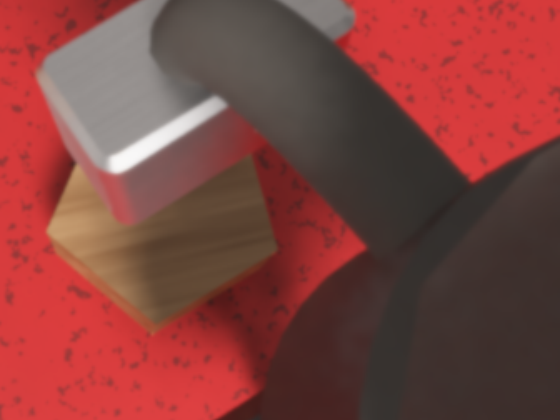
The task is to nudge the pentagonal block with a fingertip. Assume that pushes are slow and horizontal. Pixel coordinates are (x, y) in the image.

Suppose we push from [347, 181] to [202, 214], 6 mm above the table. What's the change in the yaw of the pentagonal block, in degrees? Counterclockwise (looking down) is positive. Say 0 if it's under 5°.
0
